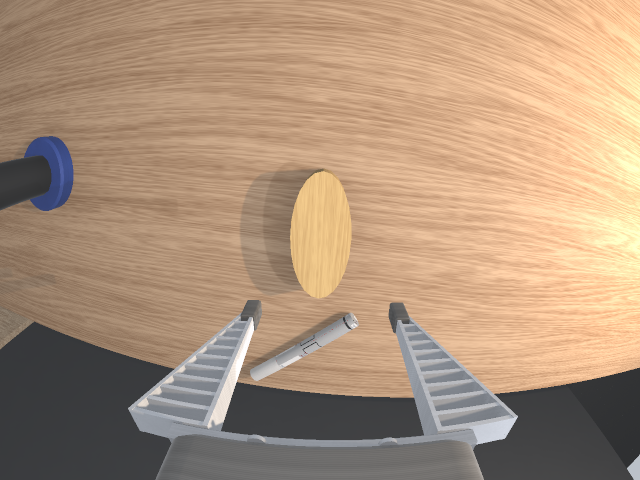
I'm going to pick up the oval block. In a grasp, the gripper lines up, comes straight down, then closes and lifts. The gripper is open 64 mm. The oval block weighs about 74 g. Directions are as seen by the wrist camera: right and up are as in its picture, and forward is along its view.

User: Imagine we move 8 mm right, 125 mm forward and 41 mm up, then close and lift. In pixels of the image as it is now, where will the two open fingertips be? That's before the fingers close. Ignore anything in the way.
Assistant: (295, 232) and (367, 233)

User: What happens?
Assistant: A finger hits the oval block on the way in.
